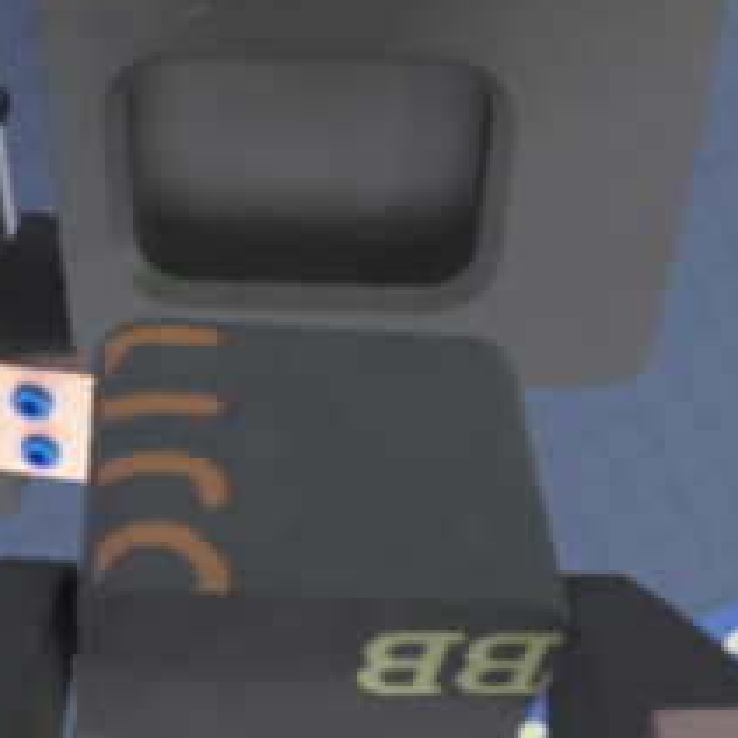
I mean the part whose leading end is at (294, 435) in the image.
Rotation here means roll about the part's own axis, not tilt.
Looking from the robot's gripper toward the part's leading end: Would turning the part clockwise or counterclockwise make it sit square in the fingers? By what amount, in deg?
Counterclockwise, 7.4°
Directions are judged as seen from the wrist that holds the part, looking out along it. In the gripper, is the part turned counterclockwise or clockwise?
Clockwise
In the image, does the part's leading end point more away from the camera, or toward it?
Away
